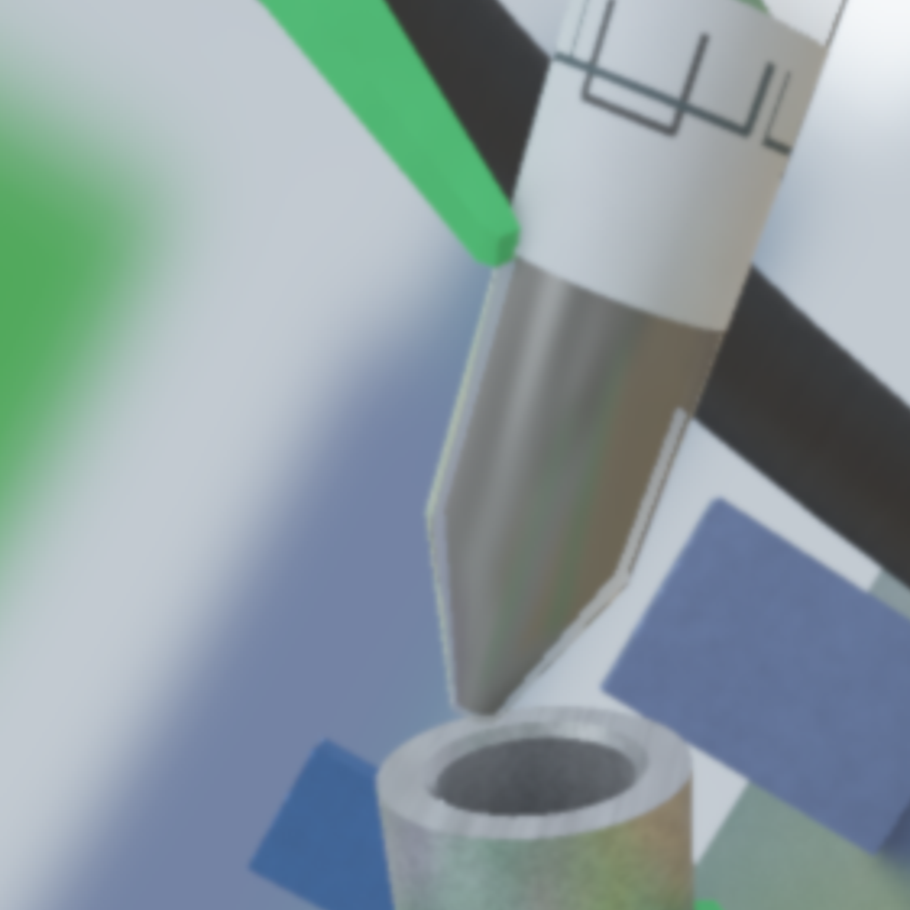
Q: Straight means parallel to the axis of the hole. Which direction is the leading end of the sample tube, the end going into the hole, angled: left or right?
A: left
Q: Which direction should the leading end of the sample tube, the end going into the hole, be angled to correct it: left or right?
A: right
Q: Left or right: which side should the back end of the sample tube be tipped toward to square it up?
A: Left
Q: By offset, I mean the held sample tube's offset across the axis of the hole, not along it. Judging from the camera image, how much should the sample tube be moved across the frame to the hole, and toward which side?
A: 6.9 mm toward the right
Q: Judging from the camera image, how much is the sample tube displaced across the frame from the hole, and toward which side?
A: 6.9 mm toward the left
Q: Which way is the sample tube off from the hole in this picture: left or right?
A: left
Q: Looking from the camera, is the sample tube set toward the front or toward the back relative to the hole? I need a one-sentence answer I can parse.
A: It is set toward the front.
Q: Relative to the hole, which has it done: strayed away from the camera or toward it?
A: toward
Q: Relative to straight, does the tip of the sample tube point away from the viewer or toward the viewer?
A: away
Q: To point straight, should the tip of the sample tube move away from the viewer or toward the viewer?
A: toward
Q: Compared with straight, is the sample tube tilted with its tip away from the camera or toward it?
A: It's tilted with its tip away from the camera.
